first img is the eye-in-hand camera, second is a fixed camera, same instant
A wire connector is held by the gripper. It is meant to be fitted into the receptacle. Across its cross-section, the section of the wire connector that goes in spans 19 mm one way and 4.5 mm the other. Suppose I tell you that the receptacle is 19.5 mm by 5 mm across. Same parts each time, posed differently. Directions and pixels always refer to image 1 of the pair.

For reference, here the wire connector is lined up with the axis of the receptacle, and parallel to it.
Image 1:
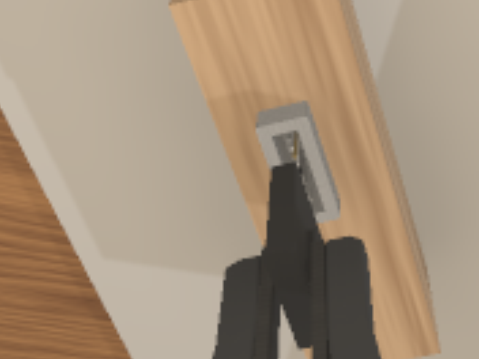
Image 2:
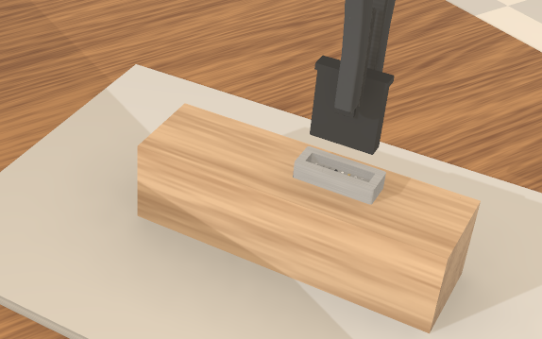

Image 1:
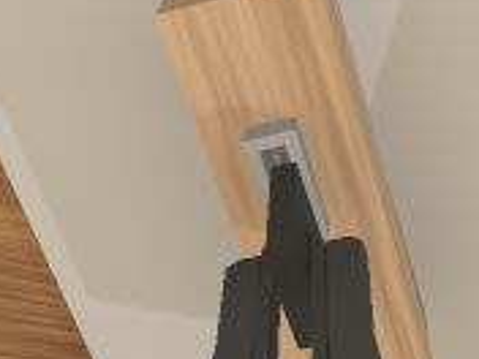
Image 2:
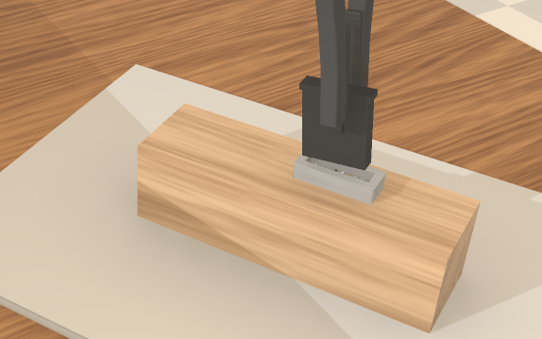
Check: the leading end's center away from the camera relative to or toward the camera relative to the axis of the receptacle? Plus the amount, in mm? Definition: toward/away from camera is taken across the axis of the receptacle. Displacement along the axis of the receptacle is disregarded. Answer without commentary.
0 mm
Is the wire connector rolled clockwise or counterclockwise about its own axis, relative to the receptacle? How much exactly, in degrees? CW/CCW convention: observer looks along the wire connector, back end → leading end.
0 deg
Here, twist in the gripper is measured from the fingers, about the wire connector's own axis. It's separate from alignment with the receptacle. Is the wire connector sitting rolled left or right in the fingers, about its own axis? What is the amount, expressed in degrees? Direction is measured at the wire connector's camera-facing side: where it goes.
0 deg
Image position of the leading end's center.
(298, 204)
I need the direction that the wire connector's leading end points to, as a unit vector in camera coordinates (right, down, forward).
[-0.01, -0.47, 0.88]

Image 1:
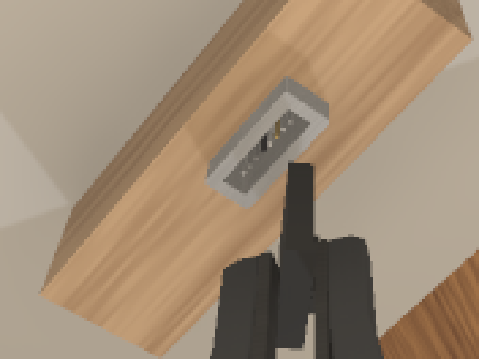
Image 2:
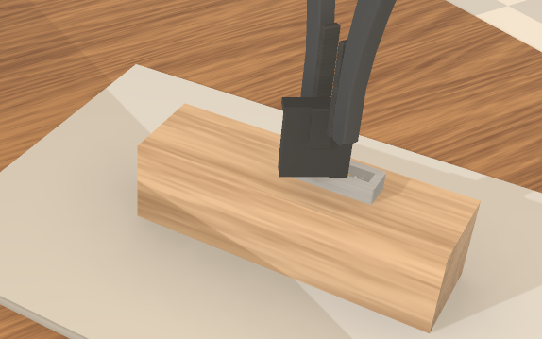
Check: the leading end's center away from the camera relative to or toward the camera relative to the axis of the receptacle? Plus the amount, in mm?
away, 9 mm
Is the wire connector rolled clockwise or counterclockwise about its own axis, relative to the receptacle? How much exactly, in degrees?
counterclockwise, 32 deg
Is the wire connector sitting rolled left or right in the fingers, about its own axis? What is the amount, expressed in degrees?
right, 21 deg
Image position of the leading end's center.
(296, 205)
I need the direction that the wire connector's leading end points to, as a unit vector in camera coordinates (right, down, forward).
[-0.01, -0.47, 0.88]

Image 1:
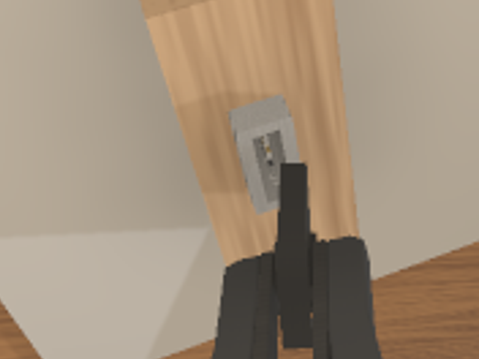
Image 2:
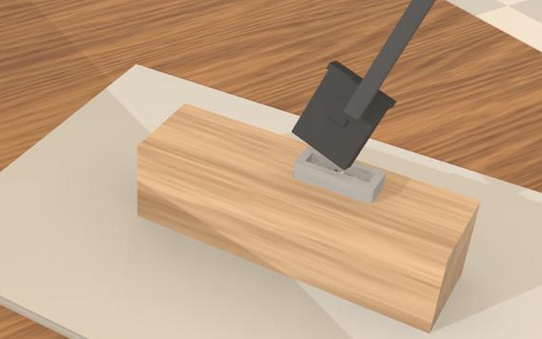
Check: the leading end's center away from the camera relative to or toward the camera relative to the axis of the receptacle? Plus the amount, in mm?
away, 6 mm
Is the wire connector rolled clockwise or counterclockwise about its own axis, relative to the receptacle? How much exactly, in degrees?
clockwise, 6 deg
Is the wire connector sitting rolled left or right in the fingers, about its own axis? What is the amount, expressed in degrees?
right, 13 deg
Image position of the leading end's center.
(296, 205)
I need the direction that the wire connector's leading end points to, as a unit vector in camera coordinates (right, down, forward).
[-0.01, -0.47, 0.88]

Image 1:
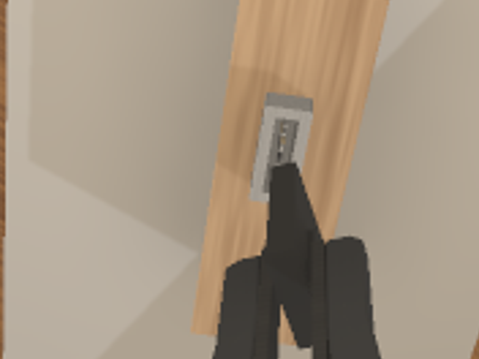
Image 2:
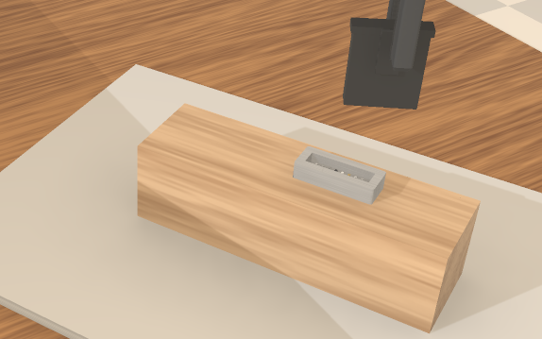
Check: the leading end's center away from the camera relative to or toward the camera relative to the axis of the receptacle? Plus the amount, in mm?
toward, 9 mm
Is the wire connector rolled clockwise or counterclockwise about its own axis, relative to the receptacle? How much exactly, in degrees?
counterclockwise, 25 deg
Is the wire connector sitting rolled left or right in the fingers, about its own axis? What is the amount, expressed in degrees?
0 deg
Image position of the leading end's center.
(298, 204)
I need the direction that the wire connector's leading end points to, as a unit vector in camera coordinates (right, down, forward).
[-0.01, -0.47, 0.88]
